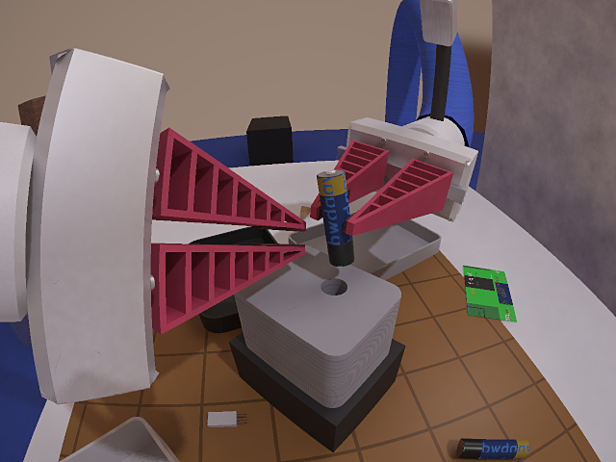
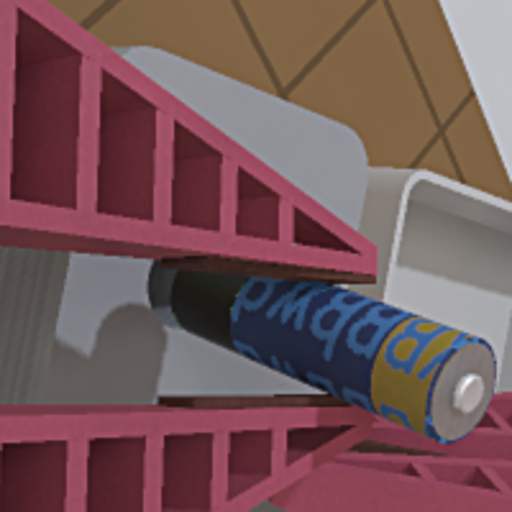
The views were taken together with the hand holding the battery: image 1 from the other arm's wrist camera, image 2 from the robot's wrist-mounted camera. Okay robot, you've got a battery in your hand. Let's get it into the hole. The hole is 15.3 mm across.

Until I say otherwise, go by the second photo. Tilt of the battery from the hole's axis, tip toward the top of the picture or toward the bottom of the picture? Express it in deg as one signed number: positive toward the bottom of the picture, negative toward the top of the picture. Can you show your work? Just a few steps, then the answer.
Tip at (205, 288)
50 mm back along its center line: (464, 391)
If it were straight, that would be at (475, 331)
The difference has a component of 61.6 px toward the bottom of the picture
At about 7.92 px/mm, that's 61.6 / 7.92 = 7.8 mm
Its back end leans asin(7.8 / 50) = 9° that way, so its tip points toward the top of the picture
Answer: -9
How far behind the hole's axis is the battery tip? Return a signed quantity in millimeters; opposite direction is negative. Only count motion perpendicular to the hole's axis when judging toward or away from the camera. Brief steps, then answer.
The second photo: tip at (205, 288), hole at (184, 283)
The first photo: tip at (342, 260), hole at (334, 286)
Let g be the gap along the axis, d the offset away from the second photo's camera, and s the offset downward in the second photo
s ≈ 0.3 mm
In the second photo it looks 3.3 mm out along the axis: 0.67 g + 0.74 d = 3.3
In the first photo it looks 14.7 mm out along the axis: 0.77 g - 0.52 d + 0.36 s = 14.7
Solving: g = 13.6 mm, d = -7.9 mm
Answer: -7.9
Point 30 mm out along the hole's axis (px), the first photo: (335, 241)
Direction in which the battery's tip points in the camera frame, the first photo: [0.16, 0.90, 0.41]
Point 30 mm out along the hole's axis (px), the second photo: (319, 304)
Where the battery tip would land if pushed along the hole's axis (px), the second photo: (147, 279)
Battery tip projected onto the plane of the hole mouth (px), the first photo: (341, 279)
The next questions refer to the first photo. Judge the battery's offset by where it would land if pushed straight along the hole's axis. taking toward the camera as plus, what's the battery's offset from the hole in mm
-6.6 mm
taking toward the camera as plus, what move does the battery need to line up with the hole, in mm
+6.6 mm
